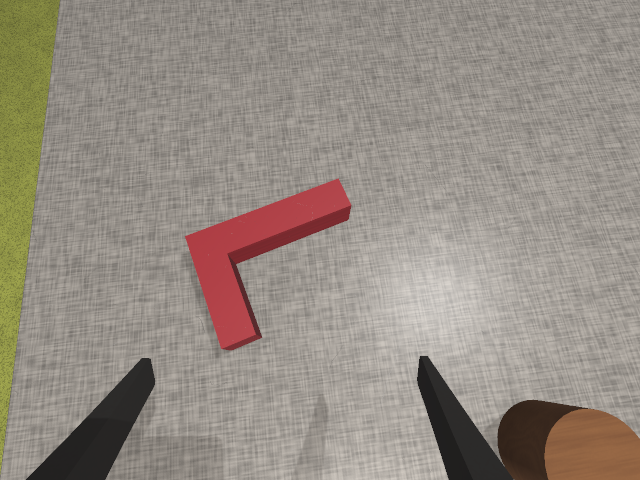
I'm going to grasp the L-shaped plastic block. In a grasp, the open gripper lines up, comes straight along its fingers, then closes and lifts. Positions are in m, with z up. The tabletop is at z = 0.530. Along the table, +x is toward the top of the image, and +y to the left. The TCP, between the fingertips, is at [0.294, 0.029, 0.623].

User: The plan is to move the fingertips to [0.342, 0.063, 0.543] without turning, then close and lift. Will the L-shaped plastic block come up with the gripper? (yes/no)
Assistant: yes

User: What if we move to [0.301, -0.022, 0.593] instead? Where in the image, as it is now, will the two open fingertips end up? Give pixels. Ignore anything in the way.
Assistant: [309, 351] and [521, 349]

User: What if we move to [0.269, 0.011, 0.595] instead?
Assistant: [223, 438] and [454, 436]
